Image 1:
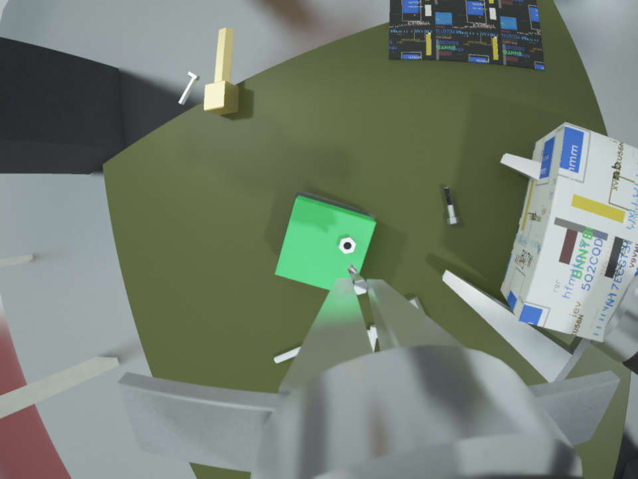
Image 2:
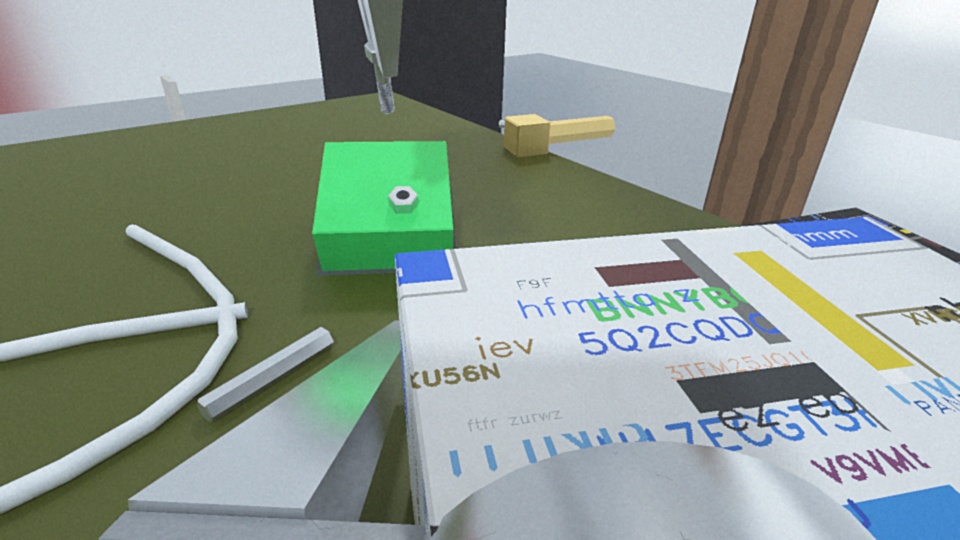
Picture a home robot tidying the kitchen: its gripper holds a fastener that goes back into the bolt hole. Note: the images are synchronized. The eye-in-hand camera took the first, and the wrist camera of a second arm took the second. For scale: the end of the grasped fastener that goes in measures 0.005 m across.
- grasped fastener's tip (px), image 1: [351, 268]
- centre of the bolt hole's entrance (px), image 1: [347, 245]
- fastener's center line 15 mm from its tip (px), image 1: [356, 278]
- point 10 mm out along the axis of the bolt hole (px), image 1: [348, 249]
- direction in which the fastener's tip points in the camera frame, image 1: [-0.08, -0.28, 0.96]
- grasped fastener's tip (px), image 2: [387, 109]
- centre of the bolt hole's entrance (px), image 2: [402, 194]
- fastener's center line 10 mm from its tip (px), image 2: [384, 87]
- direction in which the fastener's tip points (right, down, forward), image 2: [-0.04, 0.53, 0.85]
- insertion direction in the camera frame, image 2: [-0.06, 0.63, 0.78]
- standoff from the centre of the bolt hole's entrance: 43.5 mm
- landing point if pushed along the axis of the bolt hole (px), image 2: [395, 196]
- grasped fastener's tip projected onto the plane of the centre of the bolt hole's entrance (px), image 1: [347, 250]
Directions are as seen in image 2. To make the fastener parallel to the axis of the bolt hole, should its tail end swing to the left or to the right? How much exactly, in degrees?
2 degrees right
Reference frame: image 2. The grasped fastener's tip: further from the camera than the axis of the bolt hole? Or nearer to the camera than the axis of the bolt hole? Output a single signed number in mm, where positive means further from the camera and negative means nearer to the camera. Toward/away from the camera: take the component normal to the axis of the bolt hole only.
-0.6
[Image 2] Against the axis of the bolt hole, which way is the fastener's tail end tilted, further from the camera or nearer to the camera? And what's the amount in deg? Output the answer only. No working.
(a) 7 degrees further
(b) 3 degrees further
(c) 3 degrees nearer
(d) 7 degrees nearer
d
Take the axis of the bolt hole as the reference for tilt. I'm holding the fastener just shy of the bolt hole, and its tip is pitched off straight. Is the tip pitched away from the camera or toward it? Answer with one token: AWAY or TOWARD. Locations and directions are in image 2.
AWAY
